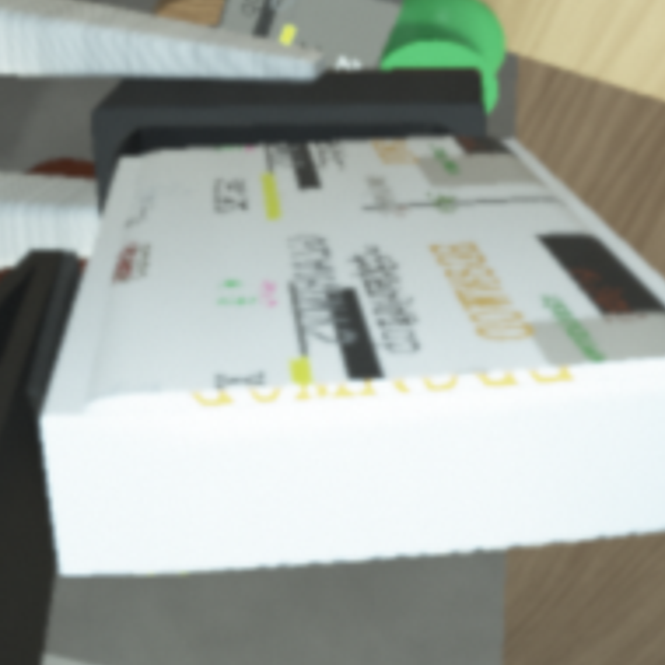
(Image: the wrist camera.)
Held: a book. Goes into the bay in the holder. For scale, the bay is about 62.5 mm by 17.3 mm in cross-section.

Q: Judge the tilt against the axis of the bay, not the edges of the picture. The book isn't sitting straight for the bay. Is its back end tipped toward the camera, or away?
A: Toward

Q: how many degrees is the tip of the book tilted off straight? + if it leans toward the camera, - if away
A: -7°

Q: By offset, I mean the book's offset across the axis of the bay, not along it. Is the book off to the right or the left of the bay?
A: It's off to the right.

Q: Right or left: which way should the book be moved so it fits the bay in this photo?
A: left

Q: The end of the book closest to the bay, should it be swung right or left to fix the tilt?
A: It should be swung right.

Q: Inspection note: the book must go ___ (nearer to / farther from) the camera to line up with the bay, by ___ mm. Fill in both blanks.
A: Farther from, 8.8 mm
